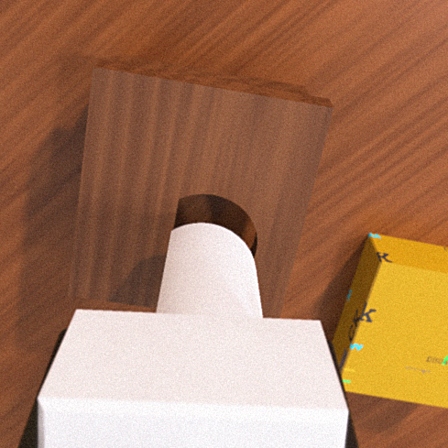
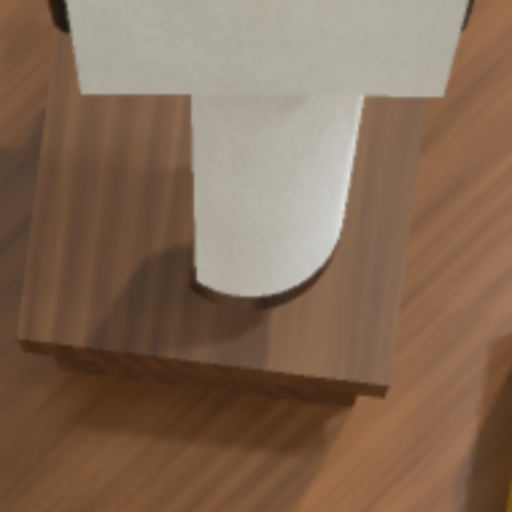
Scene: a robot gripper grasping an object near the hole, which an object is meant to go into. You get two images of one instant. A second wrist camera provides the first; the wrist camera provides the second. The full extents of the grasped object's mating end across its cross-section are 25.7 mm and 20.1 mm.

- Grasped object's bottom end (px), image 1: [200, 274]
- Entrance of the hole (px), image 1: [203, 242]
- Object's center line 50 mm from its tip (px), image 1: [193, 420]
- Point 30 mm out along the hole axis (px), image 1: [199, 321]
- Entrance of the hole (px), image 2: [249, 219]
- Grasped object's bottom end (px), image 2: [250, 209]
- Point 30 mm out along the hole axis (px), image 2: [255, 120]
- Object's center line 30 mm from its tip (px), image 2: [256, 65]
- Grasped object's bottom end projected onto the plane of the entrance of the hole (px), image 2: [248, 237]
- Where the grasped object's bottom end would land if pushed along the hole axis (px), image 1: [202, 251]
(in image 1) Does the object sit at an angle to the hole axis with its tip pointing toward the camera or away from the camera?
Away
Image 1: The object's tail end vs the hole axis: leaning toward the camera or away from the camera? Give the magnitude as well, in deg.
Toward, 9 degrees
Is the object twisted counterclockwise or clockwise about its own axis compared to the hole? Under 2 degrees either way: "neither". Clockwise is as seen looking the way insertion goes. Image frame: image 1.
Counterclockwise
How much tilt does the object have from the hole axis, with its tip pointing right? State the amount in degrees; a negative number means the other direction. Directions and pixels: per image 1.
0
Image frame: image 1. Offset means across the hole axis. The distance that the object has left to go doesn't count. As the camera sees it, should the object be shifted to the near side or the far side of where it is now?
the near side
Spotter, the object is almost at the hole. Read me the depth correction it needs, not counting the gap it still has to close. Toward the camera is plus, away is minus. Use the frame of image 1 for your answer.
+2.7 mm
